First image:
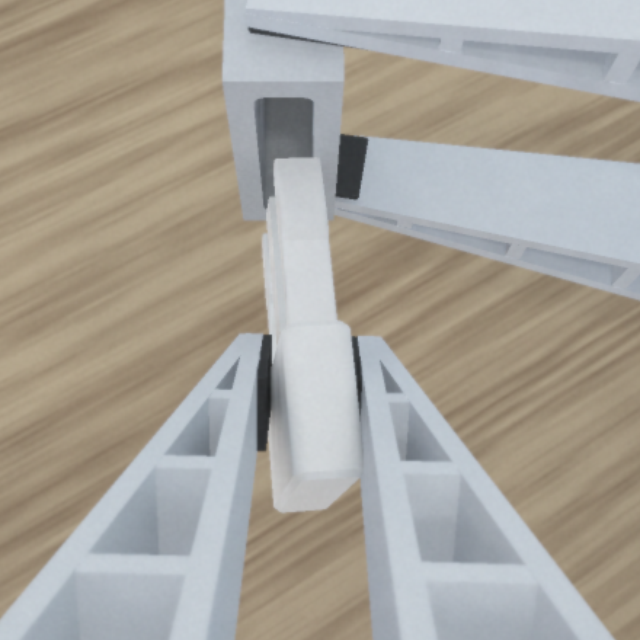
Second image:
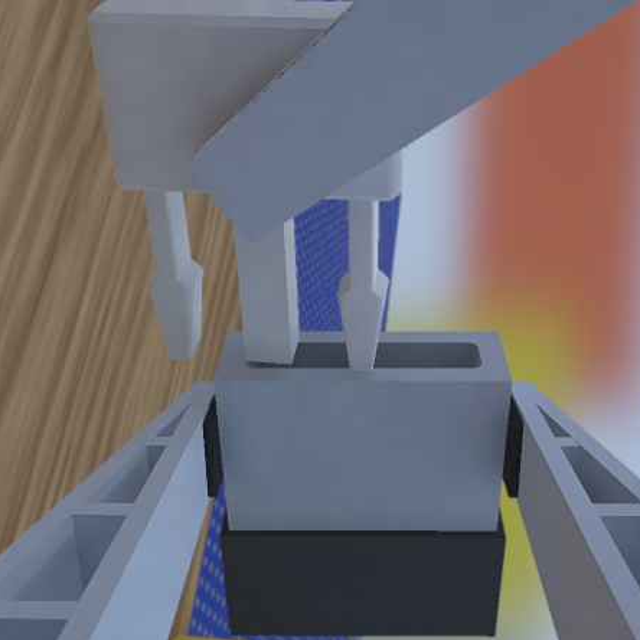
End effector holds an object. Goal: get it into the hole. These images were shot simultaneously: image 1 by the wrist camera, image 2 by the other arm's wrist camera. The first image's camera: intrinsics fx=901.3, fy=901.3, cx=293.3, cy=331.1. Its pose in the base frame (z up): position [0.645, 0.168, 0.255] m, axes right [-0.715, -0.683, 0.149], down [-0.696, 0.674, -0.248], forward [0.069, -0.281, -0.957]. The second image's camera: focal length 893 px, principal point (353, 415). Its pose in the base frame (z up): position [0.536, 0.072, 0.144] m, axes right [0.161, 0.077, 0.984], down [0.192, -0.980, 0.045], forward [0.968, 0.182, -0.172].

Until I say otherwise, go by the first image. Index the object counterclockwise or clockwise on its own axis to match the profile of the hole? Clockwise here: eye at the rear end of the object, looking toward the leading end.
counterclockwise
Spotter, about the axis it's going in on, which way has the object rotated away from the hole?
Clockwise
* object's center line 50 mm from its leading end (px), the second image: (250, 28)
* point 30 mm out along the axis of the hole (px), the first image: (284, 335)
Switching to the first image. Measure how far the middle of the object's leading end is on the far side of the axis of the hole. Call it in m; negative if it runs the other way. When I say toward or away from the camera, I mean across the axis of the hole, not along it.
0.0146
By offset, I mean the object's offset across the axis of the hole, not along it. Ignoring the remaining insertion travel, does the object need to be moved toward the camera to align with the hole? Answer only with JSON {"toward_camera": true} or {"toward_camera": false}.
{"toward_camera": true}
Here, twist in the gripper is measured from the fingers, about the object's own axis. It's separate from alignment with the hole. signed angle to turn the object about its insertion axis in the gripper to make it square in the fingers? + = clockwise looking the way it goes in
-6°
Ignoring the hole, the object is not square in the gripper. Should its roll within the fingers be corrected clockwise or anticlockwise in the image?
Anticlockwise
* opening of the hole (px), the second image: (362, 354)
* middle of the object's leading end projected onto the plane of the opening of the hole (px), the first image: (288, 200)
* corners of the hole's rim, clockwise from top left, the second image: (248, 342), (477, 342), (483, 368), (242, 368)
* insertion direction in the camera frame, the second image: [0.01, 0.84, 0.53]
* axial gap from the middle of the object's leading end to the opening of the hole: 0.0006 m
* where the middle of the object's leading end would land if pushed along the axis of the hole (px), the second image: (273, 355)
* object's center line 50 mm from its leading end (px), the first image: (313, 481)
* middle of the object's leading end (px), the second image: (273, 351)
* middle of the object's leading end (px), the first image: (288, 203)
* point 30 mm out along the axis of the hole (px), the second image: (362, 173)
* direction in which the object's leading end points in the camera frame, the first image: [-0.08, -0.95, 0.30]
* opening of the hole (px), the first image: (286, 161)
